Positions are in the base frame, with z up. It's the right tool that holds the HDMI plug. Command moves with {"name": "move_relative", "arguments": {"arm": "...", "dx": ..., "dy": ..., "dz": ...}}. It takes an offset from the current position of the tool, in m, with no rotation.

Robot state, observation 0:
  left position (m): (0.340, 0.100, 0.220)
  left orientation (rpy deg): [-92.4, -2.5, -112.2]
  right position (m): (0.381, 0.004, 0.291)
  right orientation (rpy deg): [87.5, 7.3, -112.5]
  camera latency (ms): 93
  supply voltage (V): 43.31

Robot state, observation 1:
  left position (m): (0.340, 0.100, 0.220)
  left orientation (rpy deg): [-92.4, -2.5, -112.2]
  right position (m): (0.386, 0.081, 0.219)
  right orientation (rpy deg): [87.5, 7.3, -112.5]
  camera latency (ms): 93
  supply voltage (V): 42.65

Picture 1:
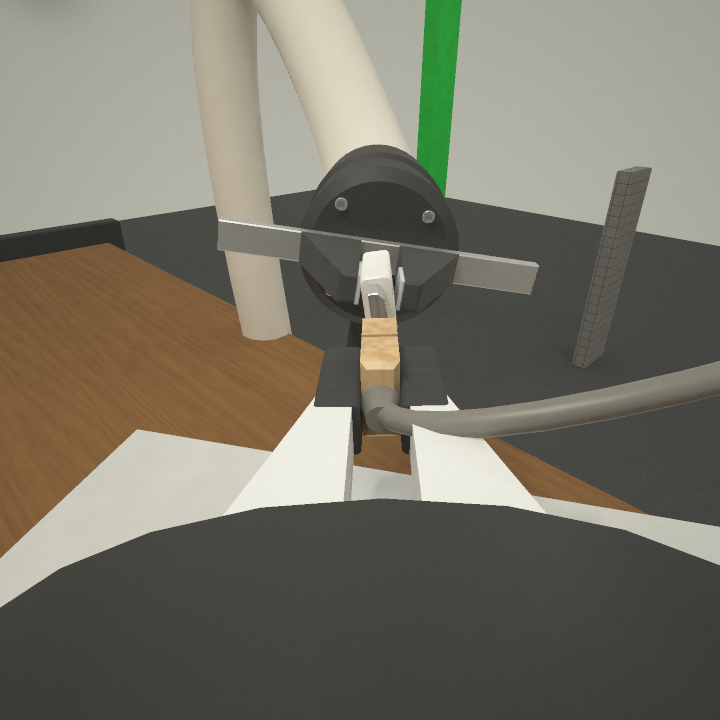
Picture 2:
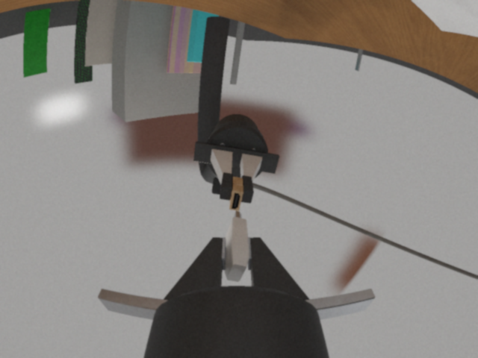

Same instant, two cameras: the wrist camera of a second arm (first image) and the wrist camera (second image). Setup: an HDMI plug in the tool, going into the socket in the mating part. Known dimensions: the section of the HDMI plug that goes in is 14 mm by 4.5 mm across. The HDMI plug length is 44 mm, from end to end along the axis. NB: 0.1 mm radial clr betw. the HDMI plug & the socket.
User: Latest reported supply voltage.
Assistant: 42.65 V
